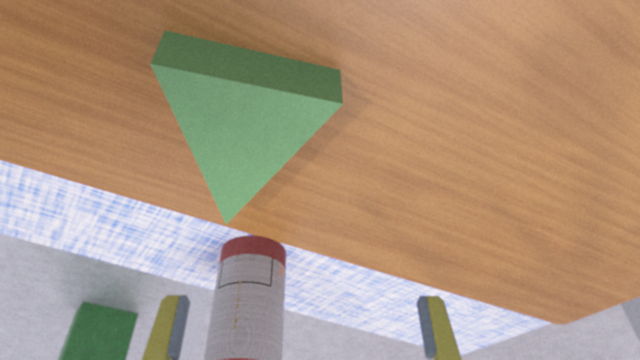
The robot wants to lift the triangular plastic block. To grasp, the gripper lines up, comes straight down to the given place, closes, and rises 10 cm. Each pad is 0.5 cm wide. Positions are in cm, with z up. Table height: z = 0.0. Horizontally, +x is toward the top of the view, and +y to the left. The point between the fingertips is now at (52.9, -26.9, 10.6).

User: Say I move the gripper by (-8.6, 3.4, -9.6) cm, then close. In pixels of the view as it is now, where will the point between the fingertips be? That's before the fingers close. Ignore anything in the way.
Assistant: (253, 211)

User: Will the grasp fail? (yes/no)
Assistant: yes
